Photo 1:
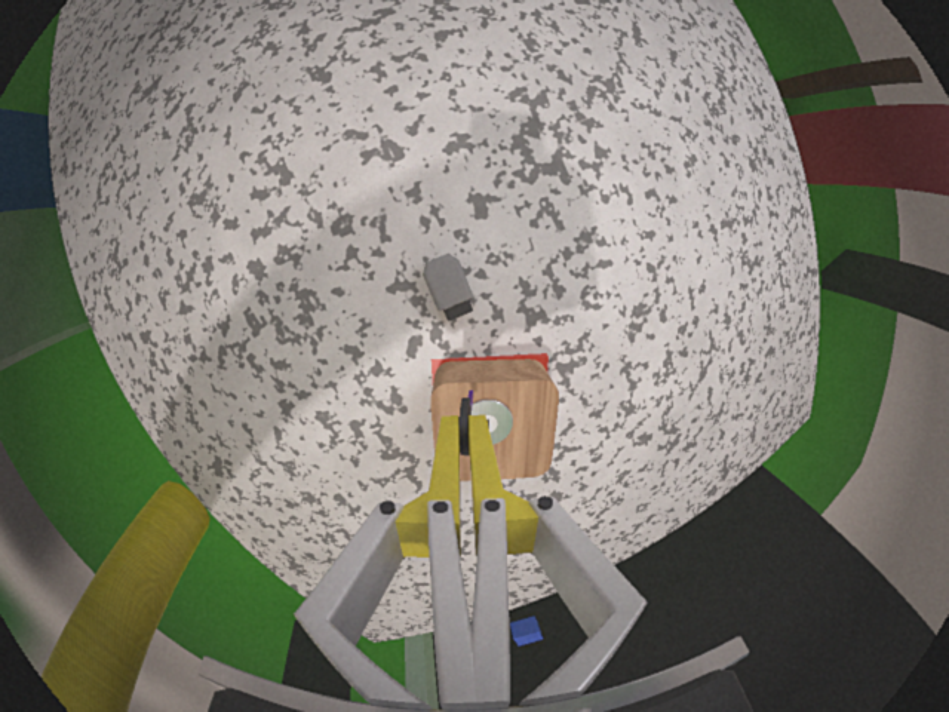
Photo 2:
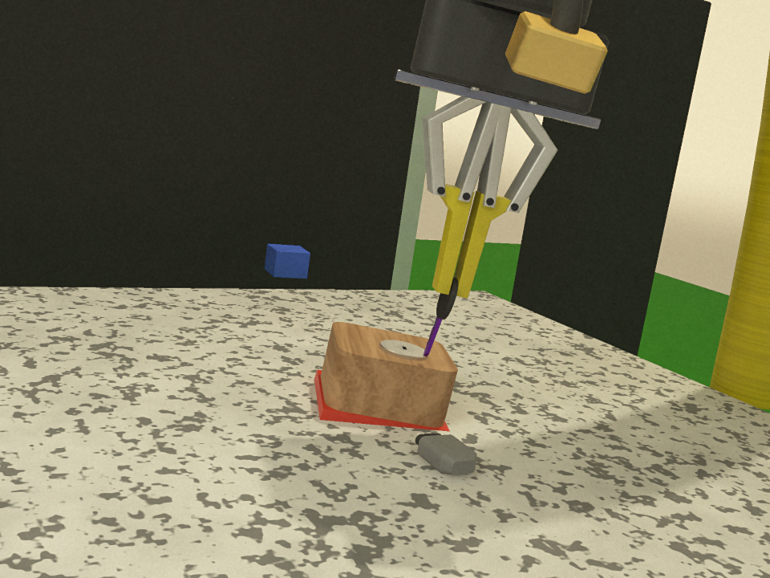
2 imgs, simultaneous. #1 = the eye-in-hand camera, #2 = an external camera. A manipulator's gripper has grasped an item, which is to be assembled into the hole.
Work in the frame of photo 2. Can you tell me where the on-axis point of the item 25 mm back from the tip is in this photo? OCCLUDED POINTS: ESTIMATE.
(439, 318)
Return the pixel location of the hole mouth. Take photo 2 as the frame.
(404, 348)
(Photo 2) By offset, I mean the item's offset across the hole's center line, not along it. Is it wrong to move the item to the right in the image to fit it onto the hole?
Yes
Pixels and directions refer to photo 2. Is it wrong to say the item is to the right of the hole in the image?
No
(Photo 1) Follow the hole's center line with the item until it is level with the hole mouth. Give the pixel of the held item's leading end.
(471, 391)
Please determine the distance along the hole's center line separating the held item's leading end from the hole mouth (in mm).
3.5
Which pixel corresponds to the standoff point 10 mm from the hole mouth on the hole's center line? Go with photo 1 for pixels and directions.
(488, 433)
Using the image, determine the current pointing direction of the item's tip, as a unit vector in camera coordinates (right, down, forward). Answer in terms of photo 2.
[-0.33, 0.91, 0.23]
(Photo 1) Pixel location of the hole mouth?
(486, 424)
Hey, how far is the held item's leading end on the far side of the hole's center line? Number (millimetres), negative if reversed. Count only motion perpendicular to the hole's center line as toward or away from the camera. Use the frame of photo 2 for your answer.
-19.5
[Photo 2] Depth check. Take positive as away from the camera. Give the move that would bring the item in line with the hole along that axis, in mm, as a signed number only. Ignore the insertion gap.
+19.5
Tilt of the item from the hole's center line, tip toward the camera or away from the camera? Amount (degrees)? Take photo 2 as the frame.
2 deg away
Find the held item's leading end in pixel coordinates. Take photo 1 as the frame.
(471, 393)
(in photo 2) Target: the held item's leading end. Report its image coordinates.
(424, 356)
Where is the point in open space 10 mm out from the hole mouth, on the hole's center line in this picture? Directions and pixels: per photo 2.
(408, 333)
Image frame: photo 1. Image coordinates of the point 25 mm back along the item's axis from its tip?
(468, 413)
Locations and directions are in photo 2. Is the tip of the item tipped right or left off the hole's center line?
left
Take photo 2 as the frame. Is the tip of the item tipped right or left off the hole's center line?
left
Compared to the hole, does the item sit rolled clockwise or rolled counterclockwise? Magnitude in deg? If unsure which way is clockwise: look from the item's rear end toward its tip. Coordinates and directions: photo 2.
Hard to tell from this view: probably between 28 deg clockwise and 8 deg counterclockwise. A closer look or another angle would help.
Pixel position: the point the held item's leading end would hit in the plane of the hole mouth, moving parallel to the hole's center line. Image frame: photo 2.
(423, 361)
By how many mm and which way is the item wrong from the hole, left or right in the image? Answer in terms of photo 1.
6.5 mm left
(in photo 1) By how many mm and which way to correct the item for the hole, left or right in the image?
6.5 mm right
